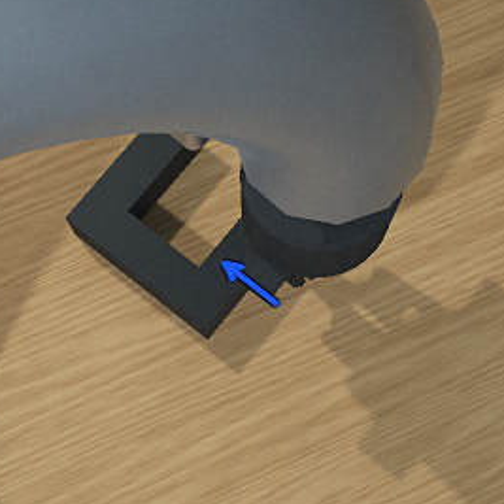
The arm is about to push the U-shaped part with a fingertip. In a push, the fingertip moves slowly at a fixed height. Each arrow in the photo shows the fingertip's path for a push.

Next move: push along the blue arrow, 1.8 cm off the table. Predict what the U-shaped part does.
It slides along with almost no turn.
